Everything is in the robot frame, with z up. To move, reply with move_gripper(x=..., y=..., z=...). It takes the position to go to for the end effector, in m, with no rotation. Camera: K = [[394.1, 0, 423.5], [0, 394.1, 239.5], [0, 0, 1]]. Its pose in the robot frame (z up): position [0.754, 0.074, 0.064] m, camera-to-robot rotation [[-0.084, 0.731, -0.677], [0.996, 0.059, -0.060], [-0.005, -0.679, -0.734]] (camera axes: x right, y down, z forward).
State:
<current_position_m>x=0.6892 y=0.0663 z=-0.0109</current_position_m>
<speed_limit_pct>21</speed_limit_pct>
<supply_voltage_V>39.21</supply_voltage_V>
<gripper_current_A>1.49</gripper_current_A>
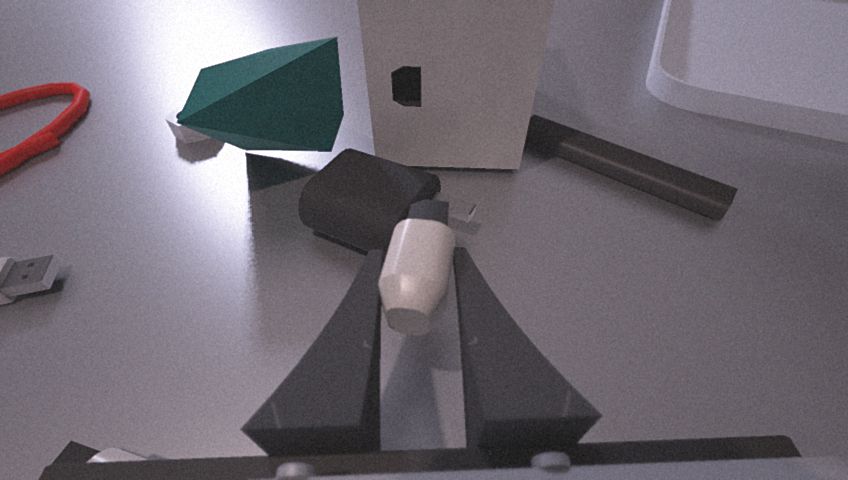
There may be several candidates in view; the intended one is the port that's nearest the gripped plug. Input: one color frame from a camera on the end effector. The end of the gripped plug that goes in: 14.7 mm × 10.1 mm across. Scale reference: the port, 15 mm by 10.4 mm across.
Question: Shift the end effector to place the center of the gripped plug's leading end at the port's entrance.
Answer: move_gripper(x=0.6236, y=0.0525, z=-0.0054)
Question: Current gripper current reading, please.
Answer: 1.49 A
